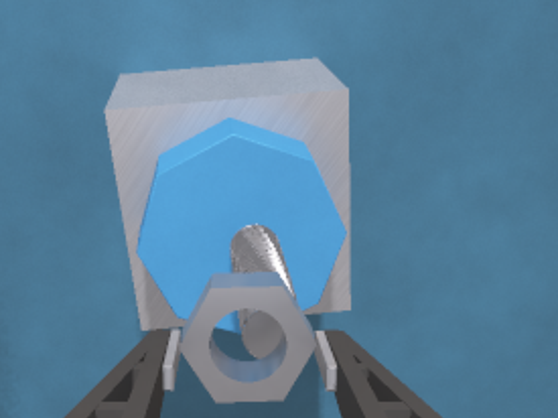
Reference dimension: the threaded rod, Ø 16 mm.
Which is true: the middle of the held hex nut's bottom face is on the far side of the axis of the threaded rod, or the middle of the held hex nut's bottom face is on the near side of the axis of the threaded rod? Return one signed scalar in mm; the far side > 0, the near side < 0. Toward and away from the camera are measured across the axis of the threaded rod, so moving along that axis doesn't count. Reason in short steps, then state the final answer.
Leading end at [246, 327], threaded rod at [273, 335]
Gap along the axis ≈ 8.1 mm
Pushed straight on, it lands at [244, 312]
Its miss has a component of 28.0 px to the near side
Scale that way ≈ 3.73 px/mm
Offset = 28.0 / 3.73 = 7.5 mm
So: -7.5

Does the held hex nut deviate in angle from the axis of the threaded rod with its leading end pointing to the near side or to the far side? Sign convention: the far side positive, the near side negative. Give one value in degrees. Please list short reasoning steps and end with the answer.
If it were straight, the held hex nut would be seen about 27° from end-on
It's seen about 17° from end-on
Its tail end leans 27 - 17 = 10° to the near side, so its leading end points to the far side
So: +10

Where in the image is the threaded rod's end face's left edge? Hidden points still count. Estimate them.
[244, 340]

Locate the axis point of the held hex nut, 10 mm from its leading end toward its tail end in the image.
[247, 340]

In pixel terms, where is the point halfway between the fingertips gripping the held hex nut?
[247, 341]

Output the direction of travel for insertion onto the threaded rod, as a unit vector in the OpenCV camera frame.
[-0.09, -0.52, 0.85]

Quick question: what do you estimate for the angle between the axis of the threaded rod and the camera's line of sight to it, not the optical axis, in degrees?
28 degrees

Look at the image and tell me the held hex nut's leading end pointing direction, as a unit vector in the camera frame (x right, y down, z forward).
[-0.04, -0.37, 0.93]

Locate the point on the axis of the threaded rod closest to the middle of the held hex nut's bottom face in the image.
[277, 350]
